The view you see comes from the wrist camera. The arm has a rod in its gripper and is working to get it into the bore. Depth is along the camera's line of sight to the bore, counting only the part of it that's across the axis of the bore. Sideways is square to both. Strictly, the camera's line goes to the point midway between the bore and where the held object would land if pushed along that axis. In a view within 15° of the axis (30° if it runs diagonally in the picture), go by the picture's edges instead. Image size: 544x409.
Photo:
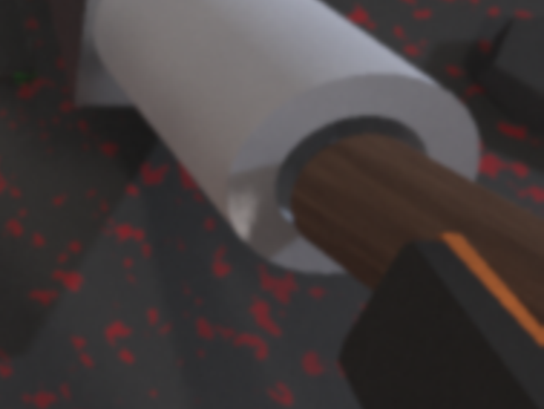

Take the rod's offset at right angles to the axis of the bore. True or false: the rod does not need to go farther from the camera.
False
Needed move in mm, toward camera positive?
-1 mm
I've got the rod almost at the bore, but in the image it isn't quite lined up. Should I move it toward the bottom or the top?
top
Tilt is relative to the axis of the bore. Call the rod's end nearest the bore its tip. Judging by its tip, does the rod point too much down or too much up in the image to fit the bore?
down
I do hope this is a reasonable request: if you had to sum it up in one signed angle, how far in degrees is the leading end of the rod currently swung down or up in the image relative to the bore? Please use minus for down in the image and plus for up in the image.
-8°
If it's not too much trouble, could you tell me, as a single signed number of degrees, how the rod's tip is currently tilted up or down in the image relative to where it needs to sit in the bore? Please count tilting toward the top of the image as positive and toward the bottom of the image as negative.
-8°
